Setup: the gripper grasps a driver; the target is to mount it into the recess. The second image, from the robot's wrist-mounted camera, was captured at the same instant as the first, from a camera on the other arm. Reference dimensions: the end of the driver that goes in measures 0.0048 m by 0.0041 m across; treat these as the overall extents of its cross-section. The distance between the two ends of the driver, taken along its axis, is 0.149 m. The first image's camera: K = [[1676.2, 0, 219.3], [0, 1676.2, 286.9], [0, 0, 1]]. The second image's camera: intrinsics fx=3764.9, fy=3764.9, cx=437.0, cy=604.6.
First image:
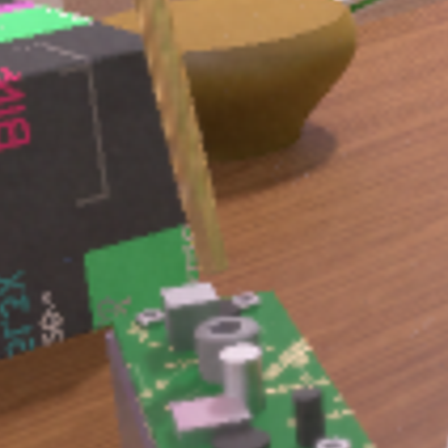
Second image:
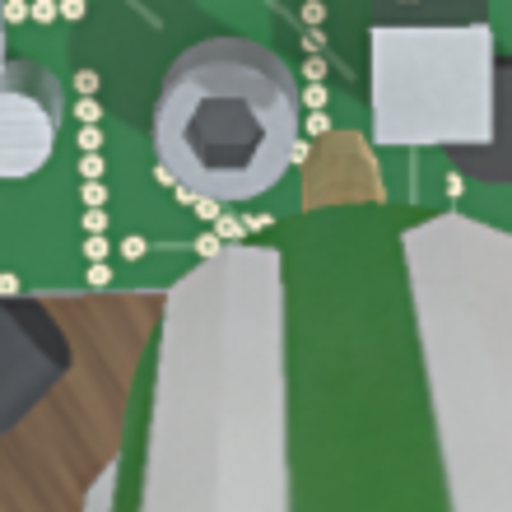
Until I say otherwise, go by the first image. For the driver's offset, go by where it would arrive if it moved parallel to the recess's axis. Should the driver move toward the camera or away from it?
toward
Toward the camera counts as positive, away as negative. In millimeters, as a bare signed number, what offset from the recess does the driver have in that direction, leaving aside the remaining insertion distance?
-7
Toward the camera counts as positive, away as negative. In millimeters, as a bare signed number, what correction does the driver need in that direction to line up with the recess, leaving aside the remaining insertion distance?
7
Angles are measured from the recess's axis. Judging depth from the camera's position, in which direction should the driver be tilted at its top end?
Toward the camera's position
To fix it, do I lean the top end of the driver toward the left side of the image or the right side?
Right side
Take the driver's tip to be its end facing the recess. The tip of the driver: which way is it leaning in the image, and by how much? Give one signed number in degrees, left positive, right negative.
-6°
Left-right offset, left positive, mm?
1 mm
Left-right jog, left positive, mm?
-1 mm
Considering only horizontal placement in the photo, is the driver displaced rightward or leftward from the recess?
It's displaced leftward.
